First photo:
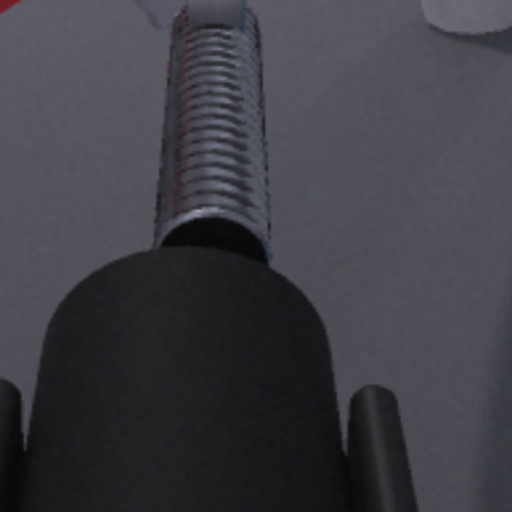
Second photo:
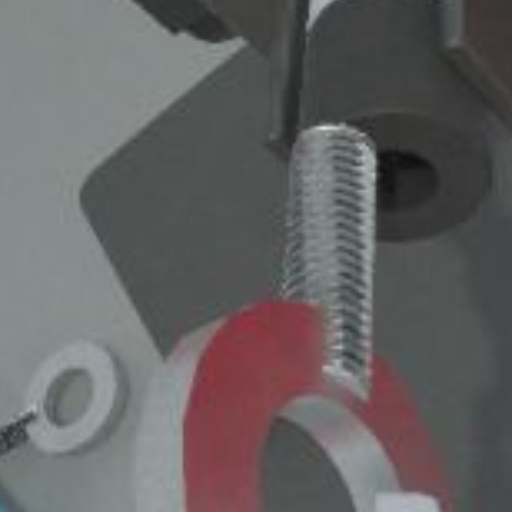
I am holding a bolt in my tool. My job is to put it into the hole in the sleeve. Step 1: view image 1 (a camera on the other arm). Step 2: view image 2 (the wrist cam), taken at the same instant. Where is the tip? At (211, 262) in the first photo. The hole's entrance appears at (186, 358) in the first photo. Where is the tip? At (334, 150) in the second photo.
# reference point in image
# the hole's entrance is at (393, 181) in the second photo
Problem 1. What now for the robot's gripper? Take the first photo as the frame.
Shift the bolt 0.0020 m left and 0.0090 m farther from the camera. Then slide it straight in.
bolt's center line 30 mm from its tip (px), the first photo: (215, 44)
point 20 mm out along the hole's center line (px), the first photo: (189, 179)
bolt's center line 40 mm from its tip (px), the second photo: (319, 453)
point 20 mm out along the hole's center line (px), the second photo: (391, 313)
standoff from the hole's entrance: 0.0009 m
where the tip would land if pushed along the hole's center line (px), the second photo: (335, 145)
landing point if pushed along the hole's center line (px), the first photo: (211, 271)
